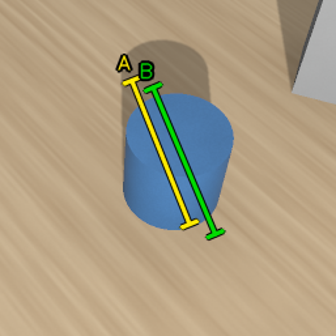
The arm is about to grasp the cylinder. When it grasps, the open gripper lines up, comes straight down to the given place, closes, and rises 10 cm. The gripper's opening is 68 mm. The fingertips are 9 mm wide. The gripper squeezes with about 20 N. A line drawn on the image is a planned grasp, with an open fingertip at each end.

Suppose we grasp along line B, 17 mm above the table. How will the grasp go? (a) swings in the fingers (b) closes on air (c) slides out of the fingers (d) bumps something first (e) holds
e
